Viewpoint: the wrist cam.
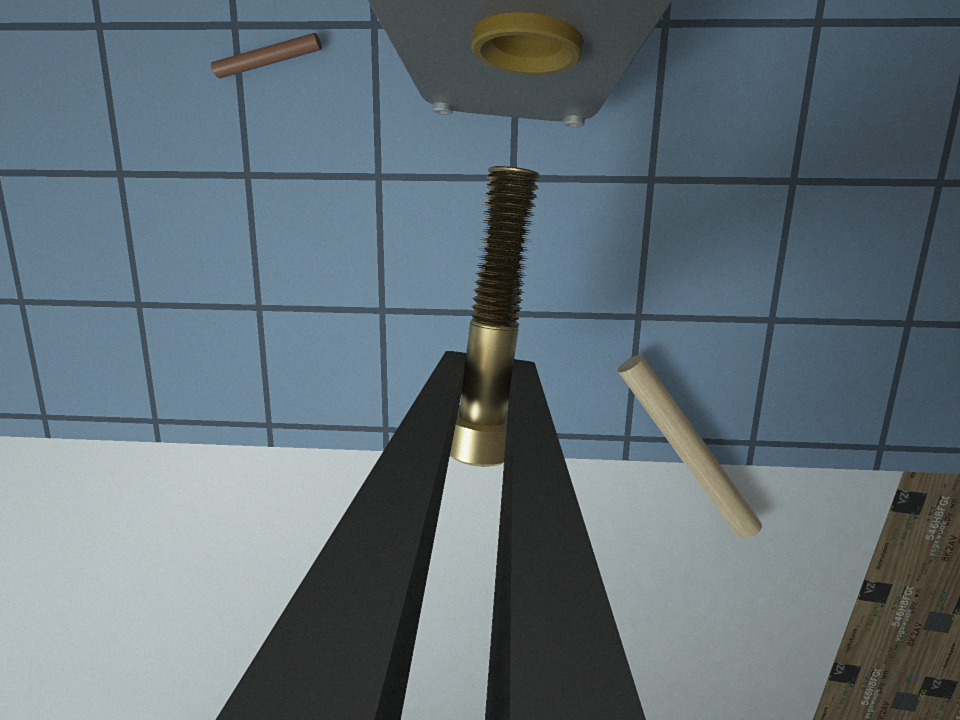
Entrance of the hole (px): [525, 55]
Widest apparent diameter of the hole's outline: 70 px
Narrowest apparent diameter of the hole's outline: 28 px
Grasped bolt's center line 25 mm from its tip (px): [499, 285]
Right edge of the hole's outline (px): [560, 58]
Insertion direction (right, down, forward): [0.10, -0.97, -0.23]
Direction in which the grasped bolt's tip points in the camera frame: [0.12, -0.96, -0.24]
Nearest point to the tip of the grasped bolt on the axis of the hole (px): [513, 162]
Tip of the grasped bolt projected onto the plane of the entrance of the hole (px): [525, 75]
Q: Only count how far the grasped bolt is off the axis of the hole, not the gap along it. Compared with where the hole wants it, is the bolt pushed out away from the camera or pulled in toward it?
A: Pushed out
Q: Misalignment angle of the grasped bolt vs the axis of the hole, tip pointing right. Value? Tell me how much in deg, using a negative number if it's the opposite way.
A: 1
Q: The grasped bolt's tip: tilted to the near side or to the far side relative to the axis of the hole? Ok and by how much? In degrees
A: 1 deg to the near side
